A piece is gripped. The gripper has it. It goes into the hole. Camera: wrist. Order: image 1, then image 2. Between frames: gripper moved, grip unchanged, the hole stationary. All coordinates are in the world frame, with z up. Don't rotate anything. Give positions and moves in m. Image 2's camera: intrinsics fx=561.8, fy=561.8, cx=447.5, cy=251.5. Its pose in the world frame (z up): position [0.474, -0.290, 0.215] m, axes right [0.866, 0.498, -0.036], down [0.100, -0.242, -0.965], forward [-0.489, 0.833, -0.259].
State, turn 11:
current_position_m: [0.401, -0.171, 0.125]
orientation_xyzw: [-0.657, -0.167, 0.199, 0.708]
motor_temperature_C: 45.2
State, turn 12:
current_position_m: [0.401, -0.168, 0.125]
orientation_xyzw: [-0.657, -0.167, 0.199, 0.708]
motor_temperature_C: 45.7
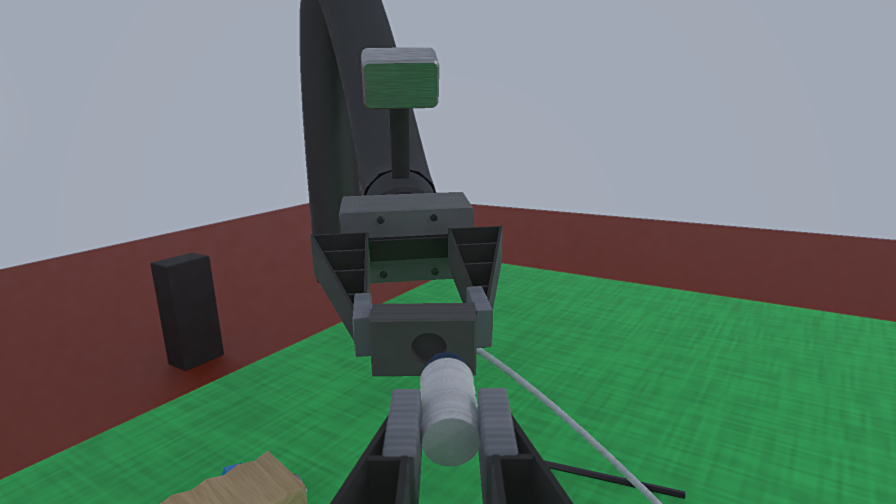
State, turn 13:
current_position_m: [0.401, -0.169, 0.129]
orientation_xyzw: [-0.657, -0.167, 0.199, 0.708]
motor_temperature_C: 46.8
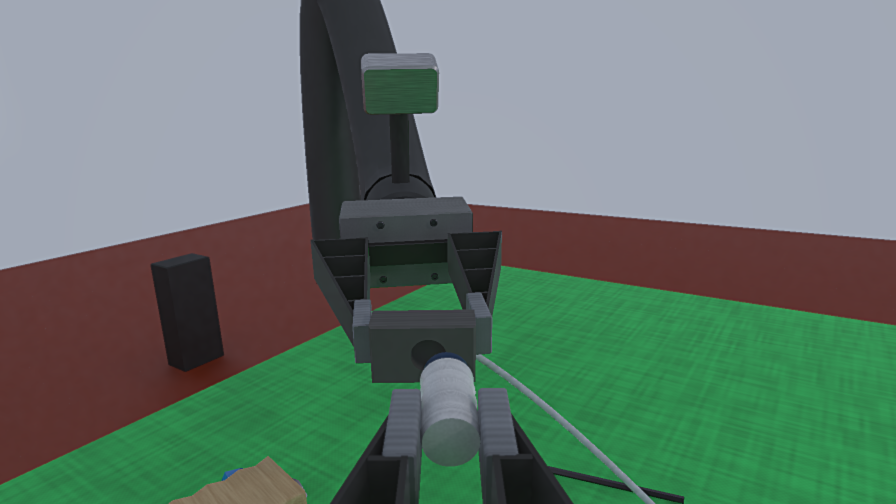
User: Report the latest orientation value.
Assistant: [-0.657, -0.167, 0.199, 0.708]
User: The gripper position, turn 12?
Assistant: [0.401, -0.168, 0.125]
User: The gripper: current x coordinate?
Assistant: 0.401
